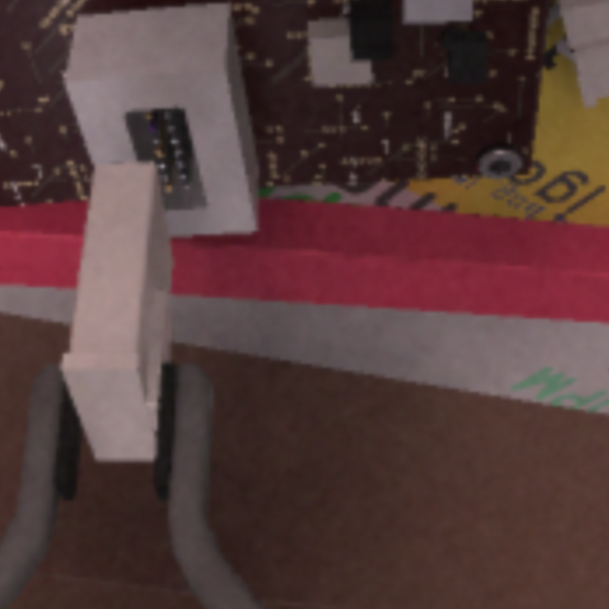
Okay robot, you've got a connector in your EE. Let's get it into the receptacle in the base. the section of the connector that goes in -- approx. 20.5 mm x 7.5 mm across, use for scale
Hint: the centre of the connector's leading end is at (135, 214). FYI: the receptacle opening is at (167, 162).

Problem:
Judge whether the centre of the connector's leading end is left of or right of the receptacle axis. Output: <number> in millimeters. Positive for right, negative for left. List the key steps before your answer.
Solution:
Leading end at (135, 214), receptacle at (167, 162)
Gap along the axis ≈ 12.3 mm
Pushed straight in, it lands at (143, 140)
Its miss has a component of 25.7 px left
Scale that way ≈ 7.49 px/mm
Offset = 25.7 / 7.49 = 3.4 mm
Final answer: -3.4

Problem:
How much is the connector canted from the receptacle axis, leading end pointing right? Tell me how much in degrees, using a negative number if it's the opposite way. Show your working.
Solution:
Leading end at (135, 214)
20 mm back along its center line: (121, 352)
If it were straight, that would be at (122, 352)
The difference has a component of 1.4 px left
At about 8.65 px/mm, that's 1.4 / 8.65 = 0.2 mm
Its rear end leans asin(0.2 / 20) = 1° that way, so its leading end points right
Final answer: +1

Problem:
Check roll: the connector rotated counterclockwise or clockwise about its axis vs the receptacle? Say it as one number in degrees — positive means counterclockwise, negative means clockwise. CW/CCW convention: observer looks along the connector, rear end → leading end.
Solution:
-5

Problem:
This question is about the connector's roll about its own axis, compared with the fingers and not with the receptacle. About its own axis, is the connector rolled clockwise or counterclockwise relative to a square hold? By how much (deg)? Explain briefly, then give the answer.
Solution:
Across its leading end, its midline runs from (106, 215) to (165, 214)
Square in the fingers, that would run from (106, 215) to (165, 214)
So it's rolled about 0°
Final answer: 0°

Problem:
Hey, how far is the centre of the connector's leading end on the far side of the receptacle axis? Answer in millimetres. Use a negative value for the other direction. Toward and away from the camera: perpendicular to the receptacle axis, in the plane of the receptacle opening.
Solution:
-3.9

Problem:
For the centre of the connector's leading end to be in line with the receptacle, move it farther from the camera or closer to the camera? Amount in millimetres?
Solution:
Farther, 3.9 mm
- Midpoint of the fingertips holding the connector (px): (124, 371)
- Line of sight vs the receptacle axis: 50°
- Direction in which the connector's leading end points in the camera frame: [0.00, -0.86, 0.52]
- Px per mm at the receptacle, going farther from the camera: 4.8
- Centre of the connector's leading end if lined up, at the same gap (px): (161, 235)
